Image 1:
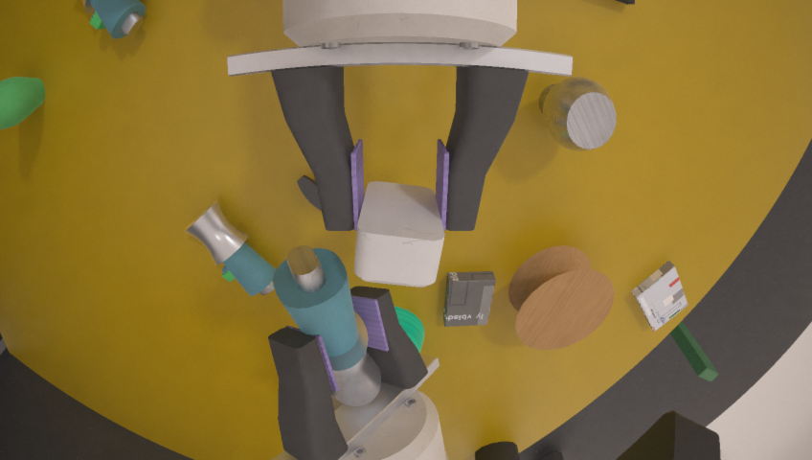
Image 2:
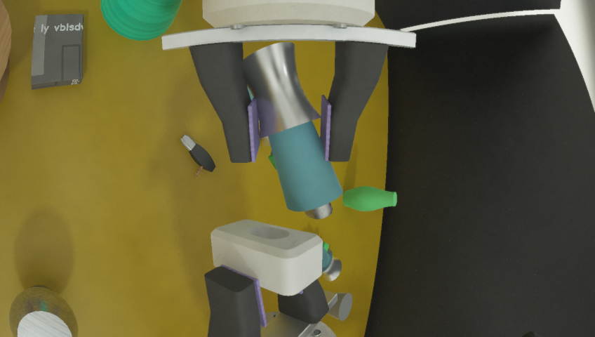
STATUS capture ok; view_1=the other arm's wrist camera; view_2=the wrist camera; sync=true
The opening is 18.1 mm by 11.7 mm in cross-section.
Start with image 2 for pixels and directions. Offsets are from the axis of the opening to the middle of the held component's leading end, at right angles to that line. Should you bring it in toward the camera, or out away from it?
In toward the camera
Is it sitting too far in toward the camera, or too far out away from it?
Too far out away from it
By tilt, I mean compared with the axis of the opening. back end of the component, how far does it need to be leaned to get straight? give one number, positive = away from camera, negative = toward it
+3.7°
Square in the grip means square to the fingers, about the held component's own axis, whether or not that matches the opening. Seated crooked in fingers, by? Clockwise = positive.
-25.8°
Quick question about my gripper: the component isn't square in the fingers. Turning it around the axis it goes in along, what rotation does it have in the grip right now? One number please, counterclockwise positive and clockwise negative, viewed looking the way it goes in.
25.8°
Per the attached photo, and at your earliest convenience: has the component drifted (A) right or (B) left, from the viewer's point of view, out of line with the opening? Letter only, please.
A
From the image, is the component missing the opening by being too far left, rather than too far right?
No
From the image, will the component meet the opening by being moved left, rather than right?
Yes
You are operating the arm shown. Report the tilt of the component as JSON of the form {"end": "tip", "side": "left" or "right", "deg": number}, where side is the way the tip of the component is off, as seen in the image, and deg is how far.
{"end": "tip", "side": "right", "deg": 18.7}
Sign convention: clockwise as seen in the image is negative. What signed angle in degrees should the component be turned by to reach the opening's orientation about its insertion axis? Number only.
28.6
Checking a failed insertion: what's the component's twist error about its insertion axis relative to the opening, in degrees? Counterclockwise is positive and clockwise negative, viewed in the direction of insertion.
-28.6°
